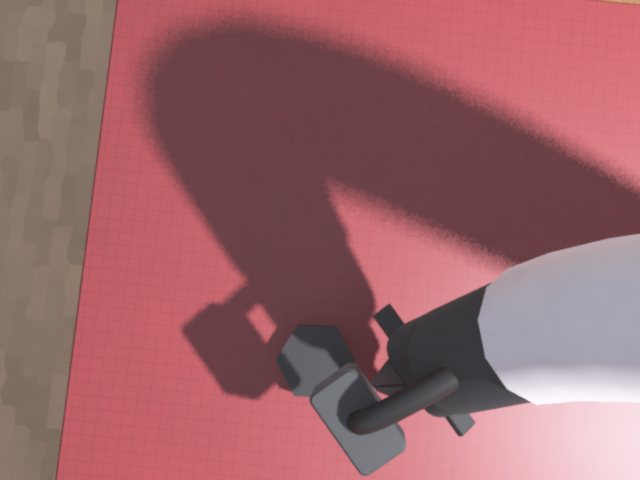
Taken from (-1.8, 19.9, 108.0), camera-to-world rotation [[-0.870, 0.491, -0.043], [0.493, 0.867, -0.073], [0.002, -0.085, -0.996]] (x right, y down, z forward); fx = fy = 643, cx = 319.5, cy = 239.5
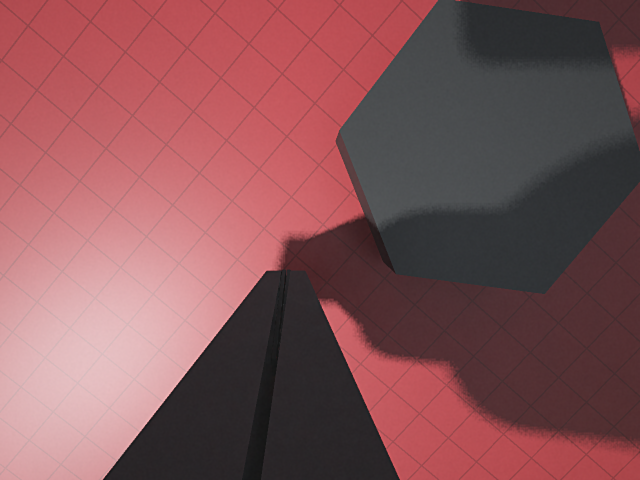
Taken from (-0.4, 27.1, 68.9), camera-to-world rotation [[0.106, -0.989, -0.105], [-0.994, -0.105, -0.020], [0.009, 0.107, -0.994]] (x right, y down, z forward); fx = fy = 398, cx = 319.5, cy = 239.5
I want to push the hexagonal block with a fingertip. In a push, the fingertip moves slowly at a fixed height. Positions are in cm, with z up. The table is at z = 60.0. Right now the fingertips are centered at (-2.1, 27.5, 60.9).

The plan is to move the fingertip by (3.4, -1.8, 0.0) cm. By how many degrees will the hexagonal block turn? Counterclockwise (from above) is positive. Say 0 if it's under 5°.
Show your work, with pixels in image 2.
The push goes from (286, 277) to (396, 118).
In image 2, it goes mostly up.
The center of mass is at (478, 156).
The push's line passes left of the center of mass.
Pushing up, left of the center of mass, turns it clockwise.
Answer: -23
